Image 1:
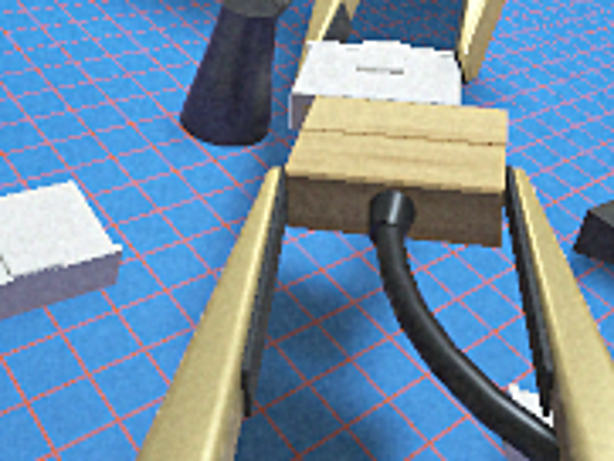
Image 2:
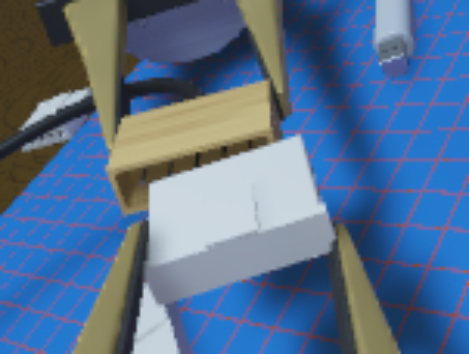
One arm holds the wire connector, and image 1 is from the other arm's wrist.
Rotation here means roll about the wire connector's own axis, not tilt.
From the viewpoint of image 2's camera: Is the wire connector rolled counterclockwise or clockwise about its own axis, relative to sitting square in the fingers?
counterclockwise
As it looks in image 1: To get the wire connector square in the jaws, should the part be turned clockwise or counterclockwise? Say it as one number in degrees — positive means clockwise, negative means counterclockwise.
-19
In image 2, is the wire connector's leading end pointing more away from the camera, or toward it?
away
